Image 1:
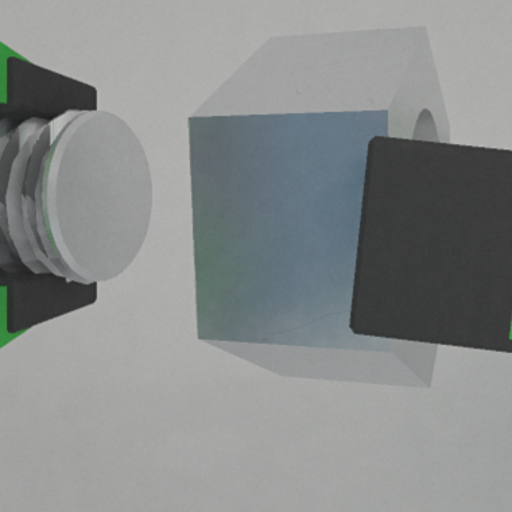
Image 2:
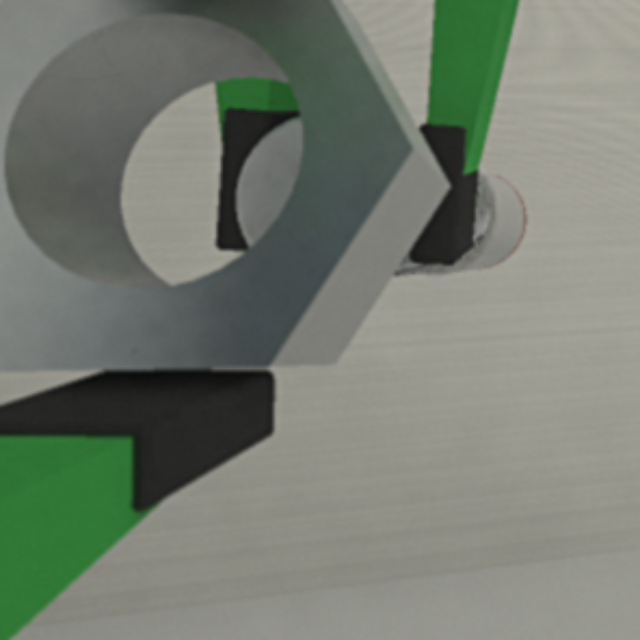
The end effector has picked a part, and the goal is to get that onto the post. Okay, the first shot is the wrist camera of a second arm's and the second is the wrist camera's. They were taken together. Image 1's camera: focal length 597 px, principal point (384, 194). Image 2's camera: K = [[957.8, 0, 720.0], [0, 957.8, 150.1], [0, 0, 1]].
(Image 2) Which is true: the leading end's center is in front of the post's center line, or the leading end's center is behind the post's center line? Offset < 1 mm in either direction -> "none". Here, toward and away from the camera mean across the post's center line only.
Behind

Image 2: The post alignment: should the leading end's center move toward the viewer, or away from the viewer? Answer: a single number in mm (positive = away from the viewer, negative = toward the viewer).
-1.8

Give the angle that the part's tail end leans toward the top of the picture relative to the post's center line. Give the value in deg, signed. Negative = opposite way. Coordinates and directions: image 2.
+6

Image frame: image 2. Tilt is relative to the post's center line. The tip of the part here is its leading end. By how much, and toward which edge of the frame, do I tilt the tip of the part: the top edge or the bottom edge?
6° toward the top edge
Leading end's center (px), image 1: (273, 210)
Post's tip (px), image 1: (110, 195)
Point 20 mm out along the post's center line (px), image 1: (251, 195)
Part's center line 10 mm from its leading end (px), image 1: (346, 210)
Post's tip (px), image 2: (324, 197)
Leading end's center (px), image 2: (242, 186)
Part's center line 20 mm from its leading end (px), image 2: (158, 148)
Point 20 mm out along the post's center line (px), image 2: (270, 188)
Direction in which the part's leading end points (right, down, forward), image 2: [-0.11, 0.21, 0.97]
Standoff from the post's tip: 23.0 mm
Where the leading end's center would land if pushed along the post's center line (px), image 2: (310, 196)
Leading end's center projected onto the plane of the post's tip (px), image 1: (110, 209)
